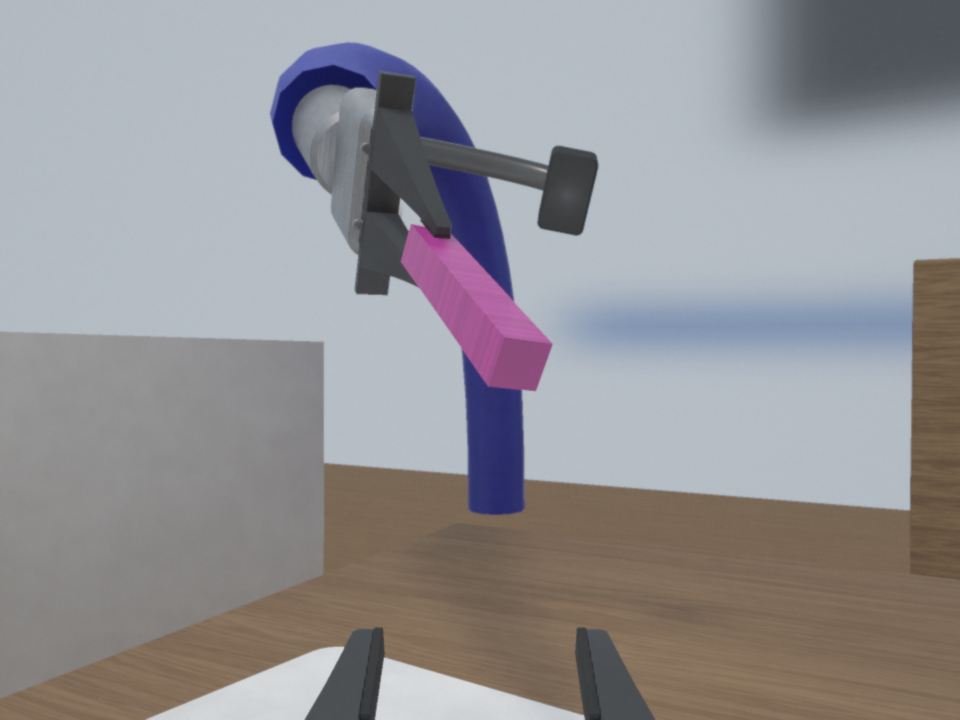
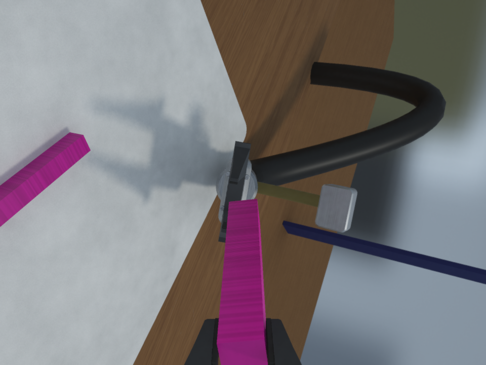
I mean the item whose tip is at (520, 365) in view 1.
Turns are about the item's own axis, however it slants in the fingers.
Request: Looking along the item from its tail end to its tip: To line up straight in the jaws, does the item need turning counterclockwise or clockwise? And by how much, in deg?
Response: clockwise, 7 degrees
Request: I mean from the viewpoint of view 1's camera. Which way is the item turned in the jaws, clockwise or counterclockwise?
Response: clockwise
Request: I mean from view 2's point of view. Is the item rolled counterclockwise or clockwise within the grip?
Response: counterclockwise
